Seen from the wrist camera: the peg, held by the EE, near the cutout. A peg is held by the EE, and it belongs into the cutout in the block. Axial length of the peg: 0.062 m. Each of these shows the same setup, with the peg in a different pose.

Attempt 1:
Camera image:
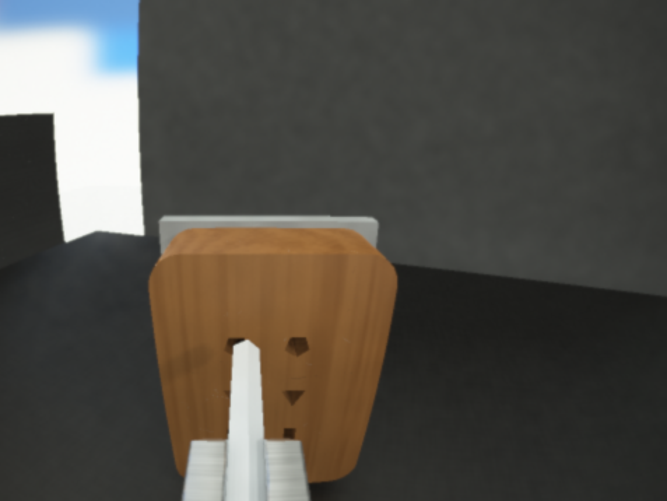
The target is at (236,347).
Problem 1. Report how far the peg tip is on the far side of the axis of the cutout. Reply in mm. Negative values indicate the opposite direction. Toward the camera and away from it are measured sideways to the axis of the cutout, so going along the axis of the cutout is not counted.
-6.3

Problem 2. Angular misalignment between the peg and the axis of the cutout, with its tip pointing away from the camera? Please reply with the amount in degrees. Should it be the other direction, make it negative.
0.0

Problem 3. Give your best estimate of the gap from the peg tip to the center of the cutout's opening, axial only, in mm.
11.5 mm

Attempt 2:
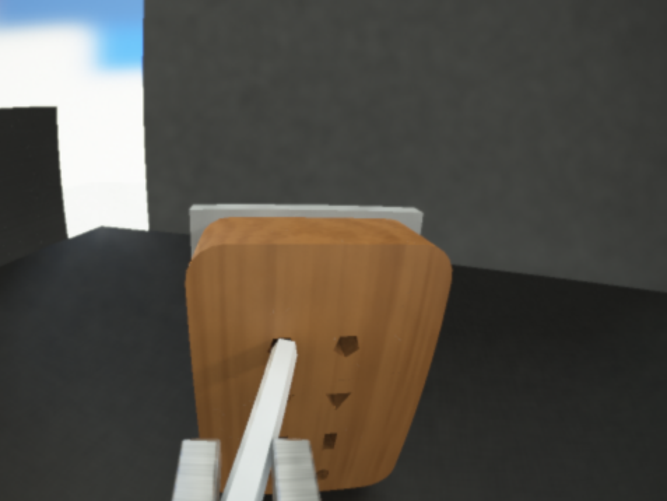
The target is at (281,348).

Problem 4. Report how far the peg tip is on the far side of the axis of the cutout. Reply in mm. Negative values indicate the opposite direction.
-1.0

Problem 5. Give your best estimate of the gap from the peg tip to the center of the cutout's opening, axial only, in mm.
2.3 mm

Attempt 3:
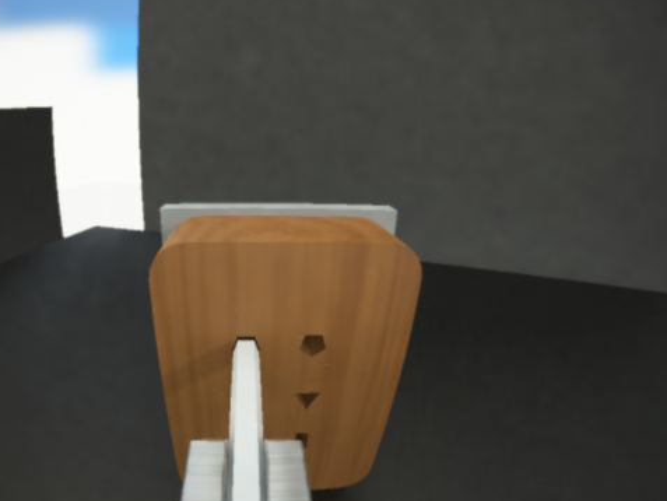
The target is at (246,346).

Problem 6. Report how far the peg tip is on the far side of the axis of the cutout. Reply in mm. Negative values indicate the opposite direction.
0.0

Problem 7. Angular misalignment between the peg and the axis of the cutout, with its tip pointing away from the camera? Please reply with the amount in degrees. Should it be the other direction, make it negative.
0.0

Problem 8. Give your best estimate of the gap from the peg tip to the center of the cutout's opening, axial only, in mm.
2.0 mm

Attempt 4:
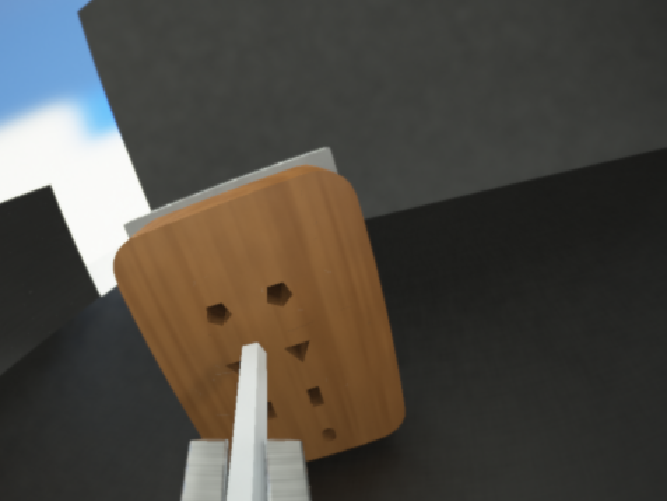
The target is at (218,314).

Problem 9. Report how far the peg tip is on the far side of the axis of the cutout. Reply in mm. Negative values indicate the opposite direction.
6.0

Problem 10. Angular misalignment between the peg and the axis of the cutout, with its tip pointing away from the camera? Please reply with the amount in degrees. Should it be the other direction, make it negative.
-0.7

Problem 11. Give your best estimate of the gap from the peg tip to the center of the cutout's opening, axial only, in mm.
11.7 mm

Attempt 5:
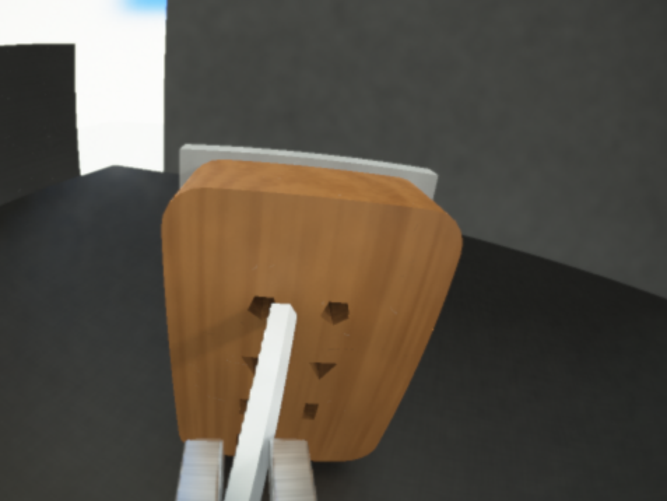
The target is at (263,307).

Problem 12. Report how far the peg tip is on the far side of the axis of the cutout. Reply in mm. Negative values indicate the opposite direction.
-0.8

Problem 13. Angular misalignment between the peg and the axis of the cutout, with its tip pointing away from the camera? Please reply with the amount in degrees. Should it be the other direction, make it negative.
-16.9

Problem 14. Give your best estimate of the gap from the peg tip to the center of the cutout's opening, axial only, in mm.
2.8 mm

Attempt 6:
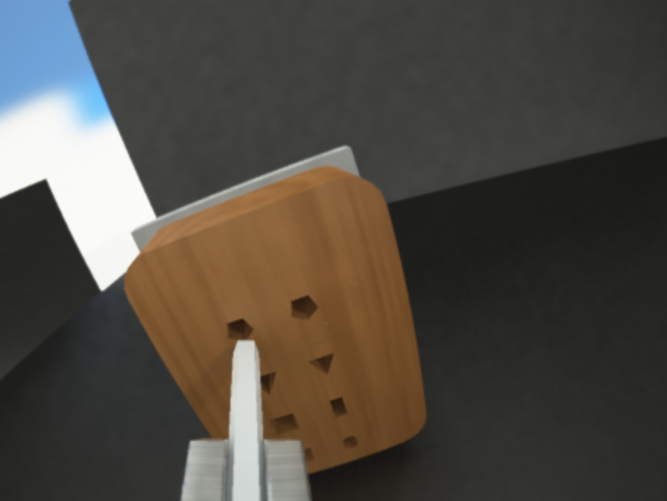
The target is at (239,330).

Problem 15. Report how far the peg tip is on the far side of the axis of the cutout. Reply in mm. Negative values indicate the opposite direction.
4.1

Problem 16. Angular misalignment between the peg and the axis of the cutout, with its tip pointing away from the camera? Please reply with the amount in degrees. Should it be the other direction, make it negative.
0.0

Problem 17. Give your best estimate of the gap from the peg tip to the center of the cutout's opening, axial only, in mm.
4.4 mm

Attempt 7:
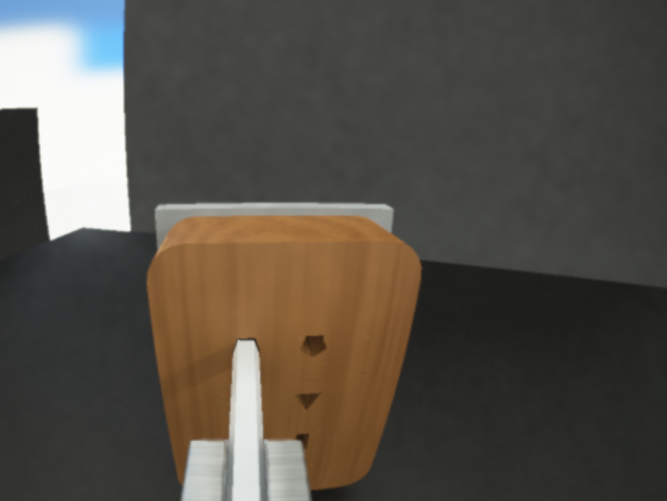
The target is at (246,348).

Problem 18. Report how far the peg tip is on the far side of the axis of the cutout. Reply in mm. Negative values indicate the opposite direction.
0.3

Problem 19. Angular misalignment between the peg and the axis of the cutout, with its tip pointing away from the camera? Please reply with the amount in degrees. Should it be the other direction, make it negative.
0.2

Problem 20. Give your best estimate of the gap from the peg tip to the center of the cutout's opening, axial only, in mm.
0.3 mm

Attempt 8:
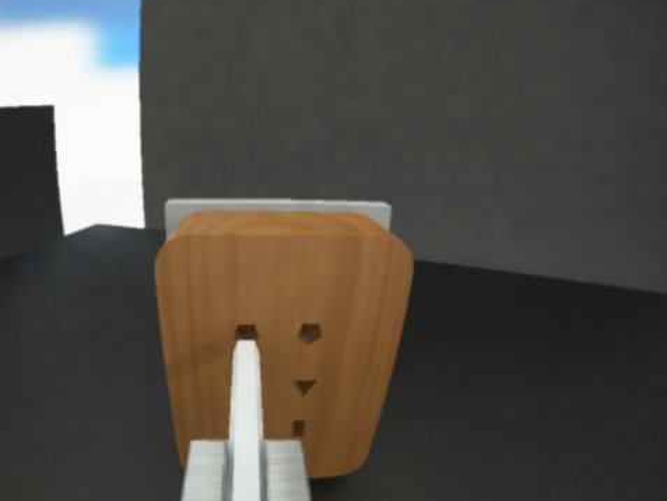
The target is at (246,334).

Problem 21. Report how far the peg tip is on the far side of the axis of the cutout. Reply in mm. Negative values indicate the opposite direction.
0.1

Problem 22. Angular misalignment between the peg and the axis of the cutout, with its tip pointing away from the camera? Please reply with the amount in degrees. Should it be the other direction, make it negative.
-0.1

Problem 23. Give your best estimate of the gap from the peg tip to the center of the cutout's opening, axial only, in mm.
8.5 mm
